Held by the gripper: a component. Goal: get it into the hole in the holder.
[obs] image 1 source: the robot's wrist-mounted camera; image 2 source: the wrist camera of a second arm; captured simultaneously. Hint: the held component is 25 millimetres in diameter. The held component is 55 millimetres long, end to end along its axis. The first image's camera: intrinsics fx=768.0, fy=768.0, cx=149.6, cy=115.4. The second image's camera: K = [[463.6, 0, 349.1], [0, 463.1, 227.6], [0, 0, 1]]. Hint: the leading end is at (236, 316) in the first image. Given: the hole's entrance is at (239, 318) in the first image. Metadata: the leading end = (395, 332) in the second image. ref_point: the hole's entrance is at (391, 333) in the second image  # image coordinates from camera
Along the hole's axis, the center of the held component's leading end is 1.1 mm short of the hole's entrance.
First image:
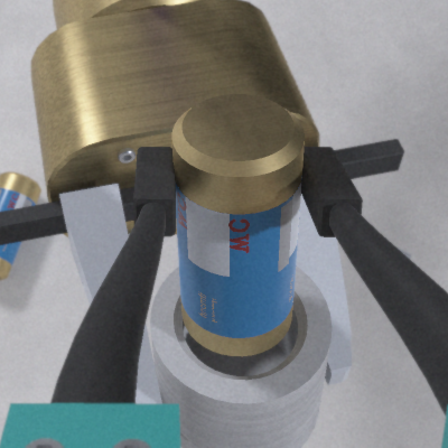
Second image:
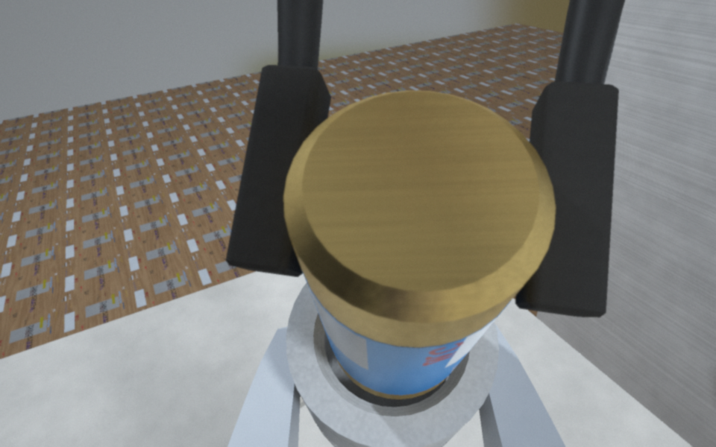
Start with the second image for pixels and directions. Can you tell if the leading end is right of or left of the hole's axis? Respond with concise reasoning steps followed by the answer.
Leading end at (395, 332), hole at (391, 333)
Gap along the axis ≈ 1.1 mm
Pushed straight in, it lands at (395, 334)
Its miss has a component of 4.1 px right
Scale that way ≈ 5.12 px/mm
Offset = 4.1 / 5.12 = 0.8 mm
=> Right

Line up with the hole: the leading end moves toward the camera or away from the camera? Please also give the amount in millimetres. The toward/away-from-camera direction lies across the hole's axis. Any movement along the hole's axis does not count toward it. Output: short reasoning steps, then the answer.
The second image: leading end at (395, 332), hole at (391, 333)
The first image: leading end at (236, 316), hole at (239, 318)
Let g be the gap along the axis, d the offset away from the second image's camera, and s the offset to the right in the second image
s ≈ 0.8 mm
In the second image it looks 0.3 mm out along the axis: 0.33 g + 0.94 d - 0.01 s = 0.3
In the first image it looks 0.6 mm out along the axis: 0.55 g - 0.83 d - 0.1 s = 0.6
Solving: g = 1.1 mm, d = -0.1 mm
=> Away, 0.1 mm

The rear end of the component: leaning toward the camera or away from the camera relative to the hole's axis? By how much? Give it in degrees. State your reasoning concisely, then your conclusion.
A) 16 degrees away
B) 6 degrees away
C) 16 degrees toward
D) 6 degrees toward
If it were straight, the component would be seen about 20° from end-on
It's seen about 14° from end-on
Its rear end leans 20 - 14 = 6° toward the camera, so its leading end points away from the camera
=> D
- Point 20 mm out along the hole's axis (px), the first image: (241, 265)
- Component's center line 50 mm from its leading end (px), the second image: (414, 206)
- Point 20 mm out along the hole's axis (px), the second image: (396, 291)
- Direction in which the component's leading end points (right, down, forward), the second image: [0.05, 0.45, 0.89]
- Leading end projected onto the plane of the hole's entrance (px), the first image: (236, 318)
